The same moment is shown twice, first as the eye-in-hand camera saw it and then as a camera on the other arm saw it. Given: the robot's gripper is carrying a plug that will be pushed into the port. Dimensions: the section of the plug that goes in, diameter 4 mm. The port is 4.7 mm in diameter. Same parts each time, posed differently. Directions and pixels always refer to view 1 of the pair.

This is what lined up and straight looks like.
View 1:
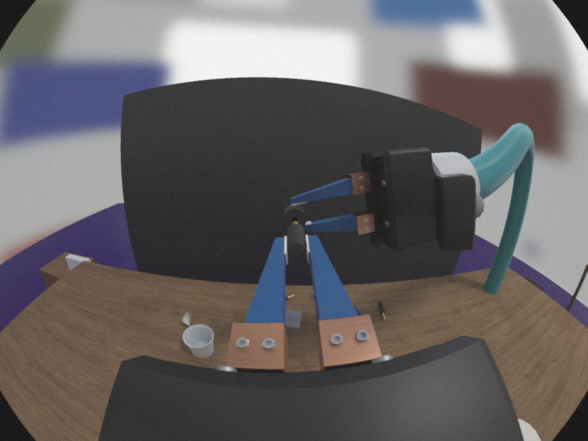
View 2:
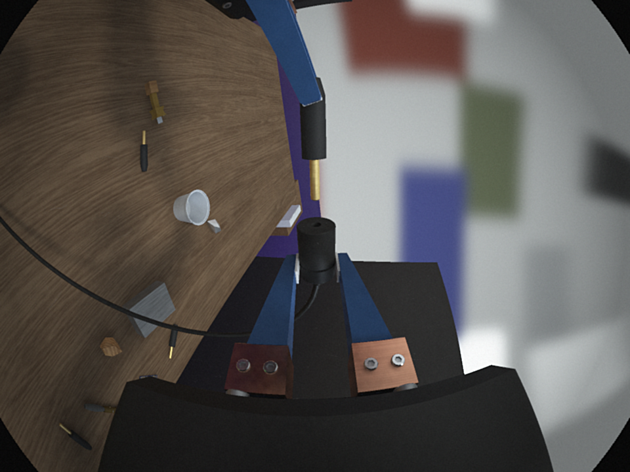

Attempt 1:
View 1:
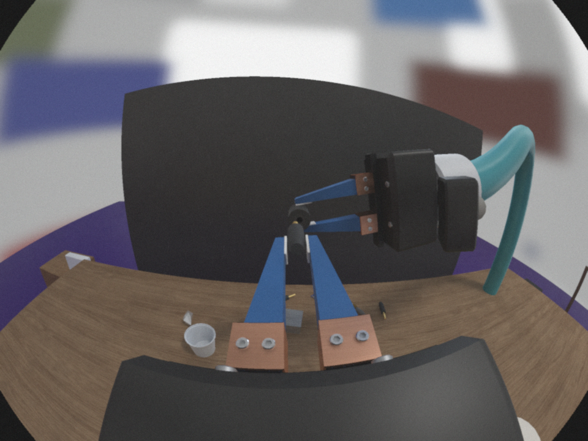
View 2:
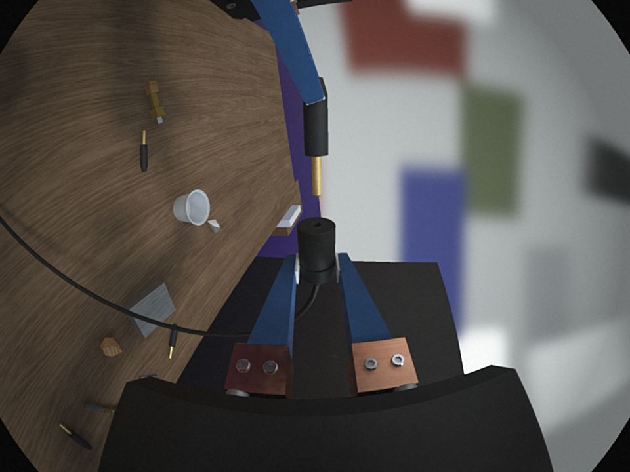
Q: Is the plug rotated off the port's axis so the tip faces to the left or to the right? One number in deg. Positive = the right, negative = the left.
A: 0

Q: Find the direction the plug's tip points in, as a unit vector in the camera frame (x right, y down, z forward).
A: [-0.01, -0.23, 0.97]

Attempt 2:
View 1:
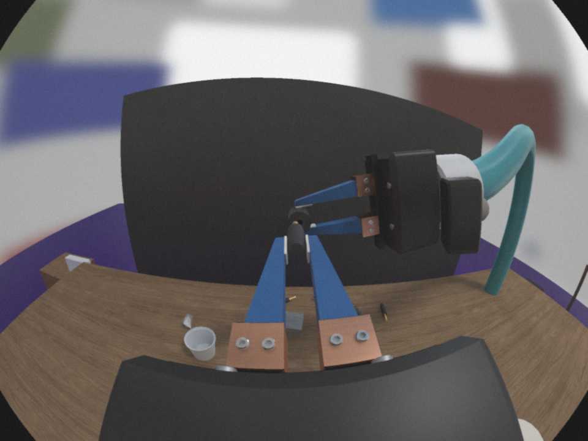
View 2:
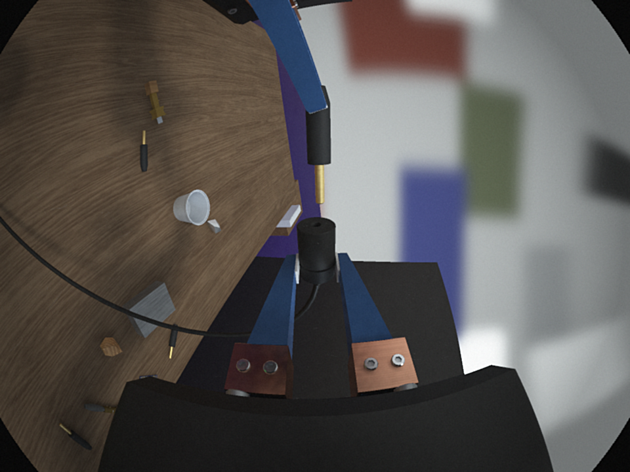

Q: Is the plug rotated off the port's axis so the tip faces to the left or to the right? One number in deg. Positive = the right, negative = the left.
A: 0

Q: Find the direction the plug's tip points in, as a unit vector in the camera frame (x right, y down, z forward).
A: [-0.01, -0.23, 0.97]
